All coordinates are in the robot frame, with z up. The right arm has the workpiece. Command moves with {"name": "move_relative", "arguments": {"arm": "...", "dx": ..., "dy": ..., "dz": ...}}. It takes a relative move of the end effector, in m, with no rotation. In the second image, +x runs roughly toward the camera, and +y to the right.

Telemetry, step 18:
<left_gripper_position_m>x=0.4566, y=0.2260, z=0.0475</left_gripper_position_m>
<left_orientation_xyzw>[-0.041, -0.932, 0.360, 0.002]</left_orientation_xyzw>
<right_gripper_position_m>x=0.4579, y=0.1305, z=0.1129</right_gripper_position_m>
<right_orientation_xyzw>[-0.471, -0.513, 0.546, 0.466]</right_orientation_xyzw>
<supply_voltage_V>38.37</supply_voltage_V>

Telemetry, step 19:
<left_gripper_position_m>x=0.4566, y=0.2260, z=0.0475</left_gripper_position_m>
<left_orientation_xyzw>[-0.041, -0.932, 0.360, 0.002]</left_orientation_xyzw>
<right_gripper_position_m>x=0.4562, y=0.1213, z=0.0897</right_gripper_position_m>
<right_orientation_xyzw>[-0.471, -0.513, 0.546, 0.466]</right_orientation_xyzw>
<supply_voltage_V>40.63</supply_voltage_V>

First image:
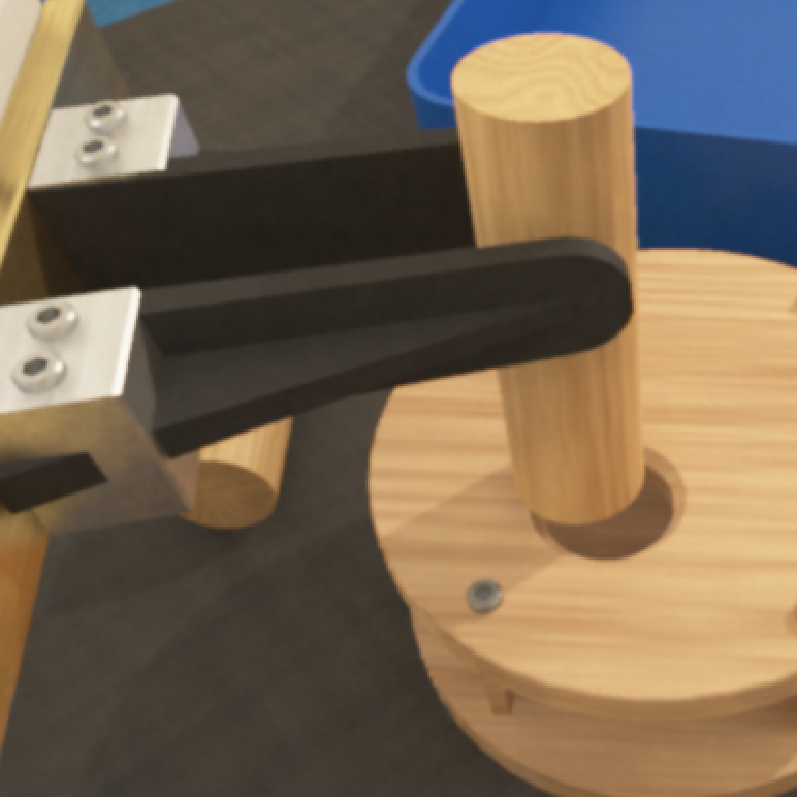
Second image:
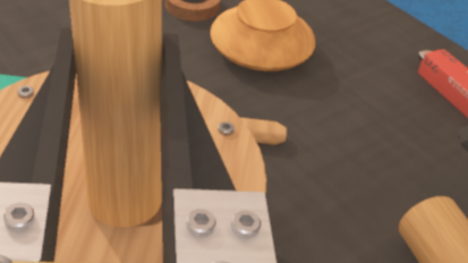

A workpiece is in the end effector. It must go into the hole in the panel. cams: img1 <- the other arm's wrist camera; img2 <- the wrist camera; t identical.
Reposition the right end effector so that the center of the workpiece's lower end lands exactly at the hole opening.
{"name": "move_relative", "arguments": {"arm": "right", "dx": -0.0046, "dy": 0.0045, "dz": -0.0014}}
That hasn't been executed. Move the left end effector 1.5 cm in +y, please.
{"name": "move_relative", "arguments": {"arm": "left", "dx": 0.0000, "dy": 0.0150, "dz": 0.0000}}
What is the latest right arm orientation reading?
[-0.471, -0.513, 0.546, 0.466]
